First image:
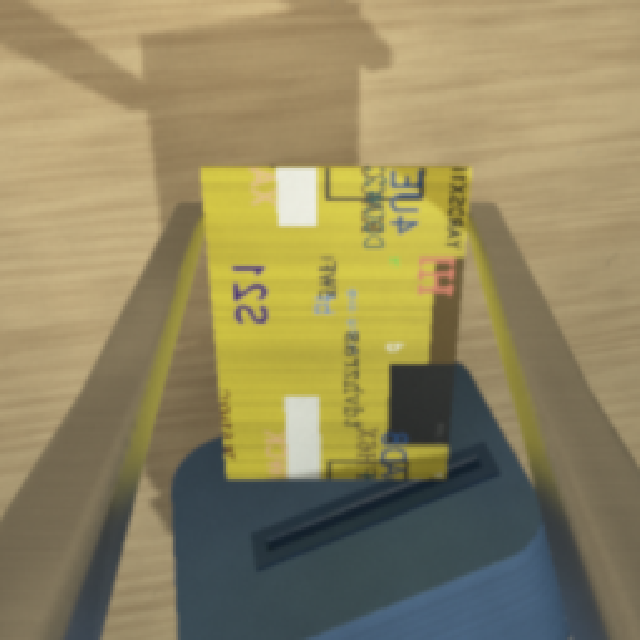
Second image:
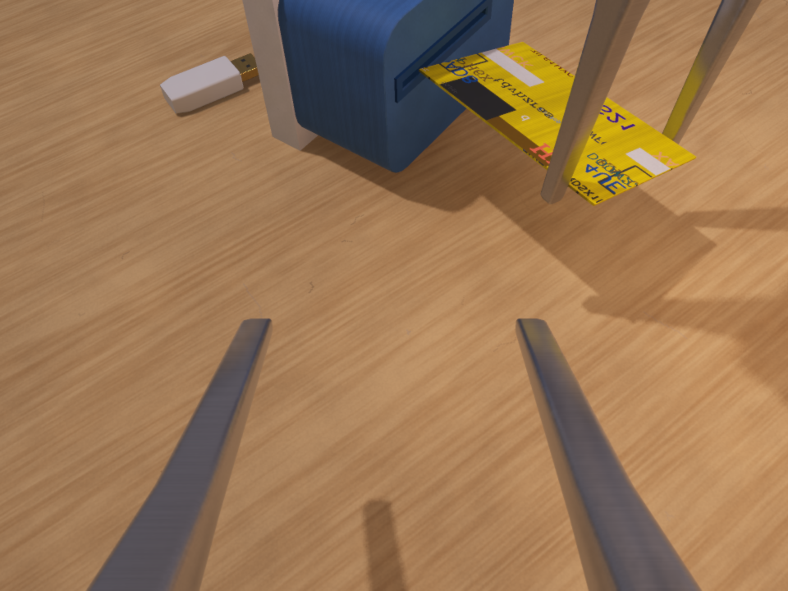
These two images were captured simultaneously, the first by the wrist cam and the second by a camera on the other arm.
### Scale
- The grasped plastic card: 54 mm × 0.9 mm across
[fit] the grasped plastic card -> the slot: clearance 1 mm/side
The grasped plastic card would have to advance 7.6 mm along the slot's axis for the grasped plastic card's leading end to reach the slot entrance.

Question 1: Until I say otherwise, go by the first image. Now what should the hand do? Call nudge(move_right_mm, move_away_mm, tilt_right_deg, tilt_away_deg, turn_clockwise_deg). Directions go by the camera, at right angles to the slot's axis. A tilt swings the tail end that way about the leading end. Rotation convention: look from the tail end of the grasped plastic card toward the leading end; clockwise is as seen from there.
nudge(6.2, -5.2, -16, 2, -12)
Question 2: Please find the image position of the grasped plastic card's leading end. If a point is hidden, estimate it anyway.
(336,478)
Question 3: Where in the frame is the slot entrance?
(373,502)
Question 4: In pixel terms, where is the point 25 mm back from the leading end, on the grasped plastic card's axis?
(336,401)
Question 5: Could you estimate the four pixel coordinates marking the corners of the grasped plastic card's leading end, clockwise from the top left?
(233,476), (439,476), (440,479), (232,479)
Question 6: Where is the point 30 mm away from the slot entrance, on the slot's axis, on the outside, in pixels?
(340,420)
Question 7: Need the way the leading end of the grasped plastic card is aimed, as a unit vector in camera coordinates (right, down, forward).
[0.00, 0.89, 0.45]
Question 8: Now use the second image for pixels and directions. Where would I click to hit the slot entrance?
(447,46)
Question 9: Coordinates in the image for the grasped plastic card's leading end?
(473,55)
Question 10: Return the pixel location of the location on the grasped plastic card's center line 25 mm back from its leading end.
(518,87)
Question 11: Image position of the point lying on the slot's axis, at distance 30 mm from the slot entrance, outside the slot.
(516,74)
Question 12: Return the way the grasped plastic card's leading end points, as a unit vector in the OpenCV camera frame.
[-0.60, -0.63, 0.49]
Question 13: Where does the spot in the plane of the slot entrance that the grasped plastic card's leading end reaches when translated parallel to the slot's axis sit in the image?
(456,48)
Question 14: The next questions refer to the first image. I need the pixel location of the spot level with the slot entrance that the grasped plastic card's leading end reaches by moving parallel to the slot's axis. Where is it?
(344,497)
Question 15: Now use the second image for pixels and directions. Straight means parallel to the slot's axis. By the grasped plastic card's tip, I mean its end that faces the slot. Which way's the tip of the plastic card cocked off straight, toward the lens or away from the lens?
Away
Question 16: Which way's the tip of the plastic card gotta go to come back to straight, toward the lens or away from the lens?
Toward
